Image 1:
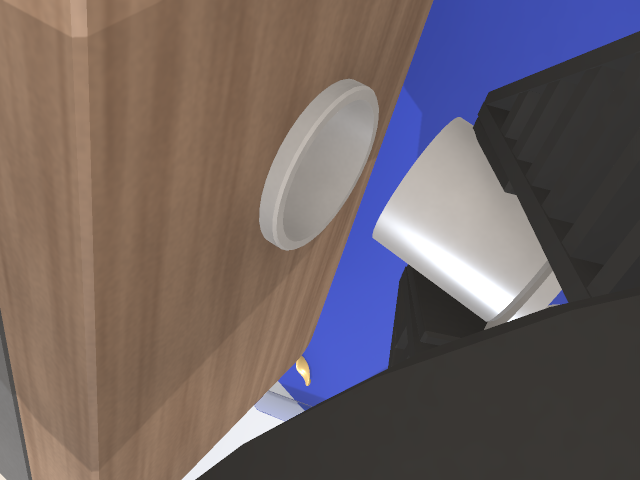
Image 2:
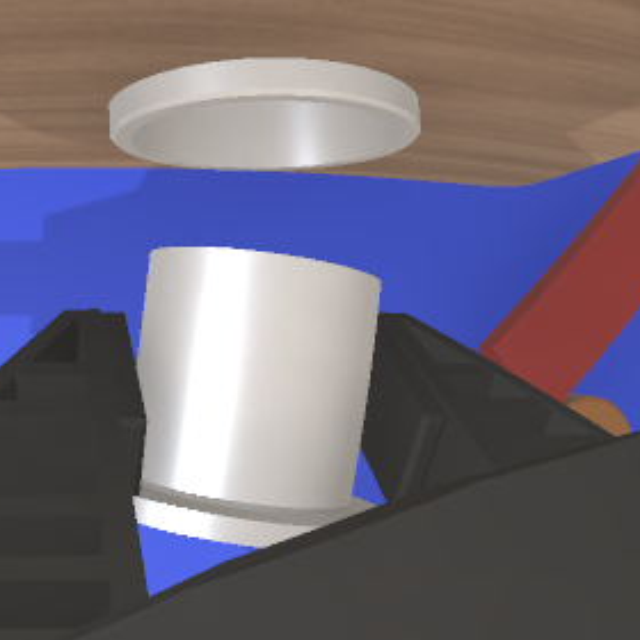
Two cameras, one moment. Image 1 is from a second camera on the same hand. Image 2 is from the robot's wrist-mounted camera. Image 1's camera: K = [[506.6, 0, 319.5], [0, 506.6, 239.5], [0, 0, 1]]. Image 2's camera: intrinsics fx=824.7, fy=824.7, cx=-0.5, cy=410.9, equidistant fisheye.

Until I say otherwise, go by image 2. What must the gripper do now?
Swing the held bushing's tail end 7° right, pivoting on its leading end. Shift the held bushing 8 mm towards the camera. Then push it straight in.
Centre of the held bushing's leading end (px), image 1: [416, 180]
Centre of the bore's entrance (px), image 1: [331, 173]
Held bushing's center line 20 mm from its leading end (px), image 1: [533, 260]
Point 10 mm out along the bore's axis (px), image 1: [389, 206]
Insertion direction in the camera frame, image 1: [-0.81, -0.50, 0.31]
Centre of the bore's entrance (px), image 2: [265, 139]
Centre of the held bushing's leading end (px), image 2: [265, 268]
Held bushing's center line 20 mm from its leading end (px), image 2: [236, 483]
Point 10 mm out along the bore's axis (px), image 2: [270, 256]
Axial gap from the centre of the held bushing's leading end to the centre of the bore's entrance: 10 mm
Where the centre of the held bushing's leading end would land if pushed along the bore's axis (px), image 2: [261, 159]
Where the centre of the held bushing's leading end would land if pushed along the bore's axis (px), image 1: [359, 149]
